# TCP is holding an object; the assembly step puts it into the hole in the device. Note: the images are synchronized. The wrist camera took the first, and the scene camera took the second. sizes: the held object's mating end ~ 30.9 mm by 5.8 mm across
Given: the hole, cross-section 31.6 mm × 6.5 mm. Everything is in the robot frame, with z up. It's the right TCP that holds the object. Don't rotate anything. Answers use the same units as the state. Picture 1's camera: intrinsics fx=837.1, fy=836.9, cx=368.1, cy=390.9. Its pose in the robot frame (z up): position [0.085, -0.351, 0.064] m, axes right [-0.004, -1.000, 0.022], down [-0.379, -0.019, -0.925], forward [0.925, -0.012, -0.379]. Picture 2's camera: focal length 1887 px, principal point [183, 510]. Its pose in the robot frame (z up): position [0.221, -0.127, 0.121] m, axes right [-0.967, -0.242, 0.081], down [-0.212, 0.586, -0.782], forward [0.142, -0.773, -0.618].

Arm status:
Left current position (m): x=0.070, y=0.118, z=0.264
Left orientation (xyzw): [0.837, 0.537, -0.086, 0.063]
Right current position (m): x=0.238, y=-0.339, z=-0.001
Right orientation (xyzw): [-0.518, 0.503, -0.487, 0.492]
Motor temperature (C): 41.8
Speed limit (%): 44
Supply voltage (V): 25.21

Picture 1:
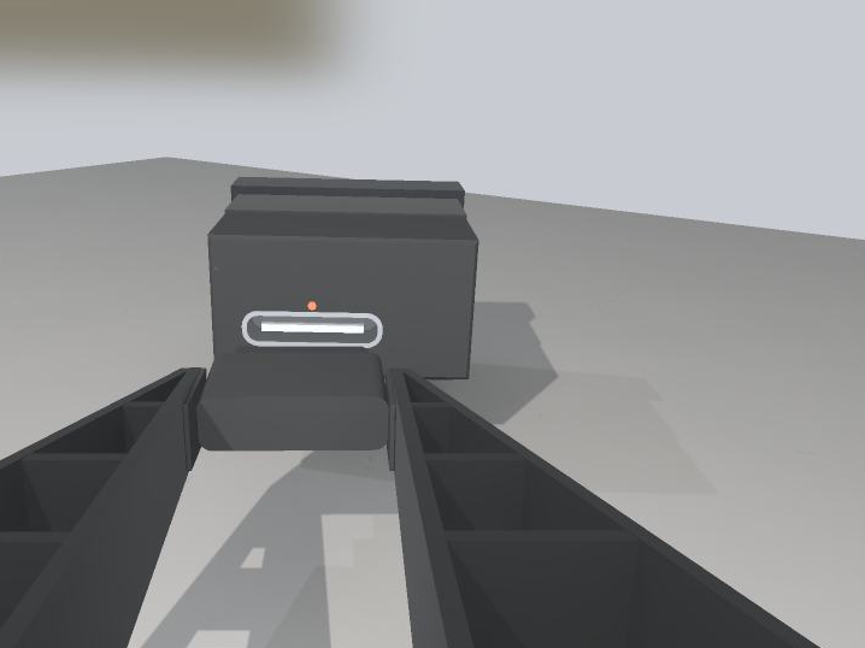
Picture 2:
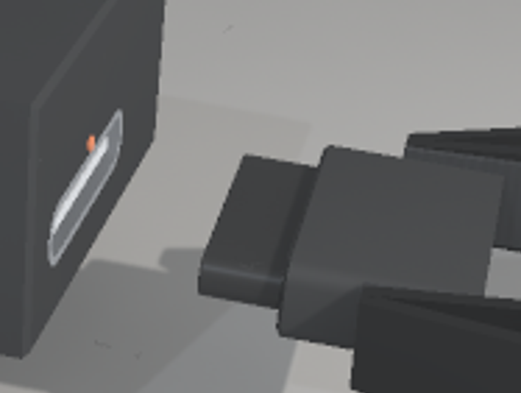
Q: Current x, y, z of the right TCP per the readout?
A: x=0.238, y=-0.339, z=-0.001
